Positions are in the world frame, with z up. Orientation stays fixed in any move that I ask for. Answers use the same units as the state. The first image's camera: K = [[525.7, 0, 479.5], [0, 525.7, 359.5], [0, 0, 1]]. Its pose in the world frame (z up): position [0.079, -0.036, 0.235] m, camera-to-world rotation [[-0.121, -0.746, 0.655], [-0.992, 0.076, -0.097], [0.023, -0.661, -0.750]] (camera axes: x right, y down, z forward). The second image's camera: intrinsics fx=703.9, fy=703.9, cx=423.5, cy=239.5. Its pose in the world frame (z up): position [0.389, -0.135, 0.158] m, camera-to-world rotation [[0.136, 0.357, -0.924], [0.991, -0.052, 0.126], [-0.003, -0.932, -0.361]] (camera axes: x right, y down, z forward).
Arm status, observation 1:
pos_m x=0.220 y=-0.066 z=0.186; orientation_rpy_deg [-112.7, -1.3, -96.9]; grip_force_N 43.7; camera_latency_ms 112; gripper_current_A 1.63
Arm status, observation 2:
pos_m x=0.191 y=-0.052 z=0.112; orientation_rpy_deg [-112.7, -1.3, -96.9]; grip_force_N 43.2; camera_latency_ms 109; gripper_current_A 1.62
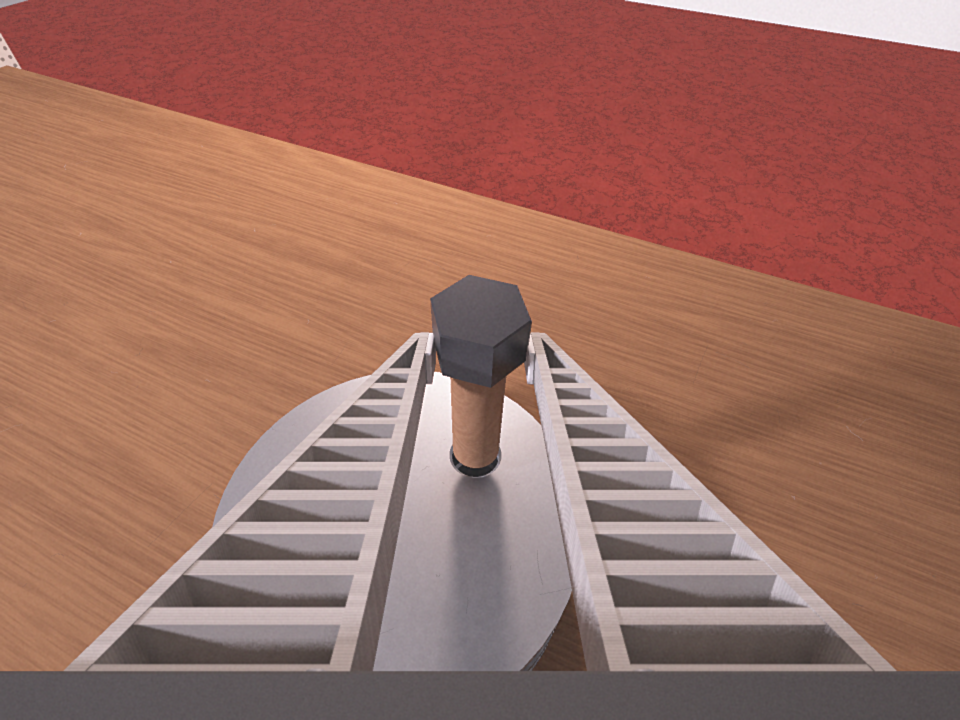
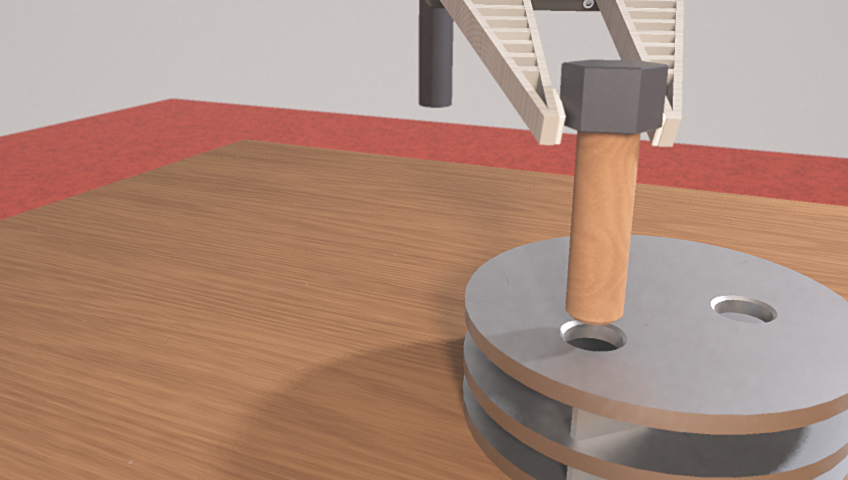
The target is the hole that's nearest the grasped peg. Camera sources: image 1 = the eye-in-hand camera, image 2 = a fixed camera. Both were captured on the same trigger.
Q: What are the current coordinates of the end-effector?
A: x=0.191 y=-0.052 z=0.112
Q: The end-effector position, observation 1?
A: x=0.220 y=-0.066 z=0.186
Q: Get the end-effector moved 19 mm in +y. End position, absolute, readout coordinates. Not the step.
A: x=0.191 y=-0.033 z=0.112
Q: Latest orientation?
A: [-112.7, -1.3, -96.9]
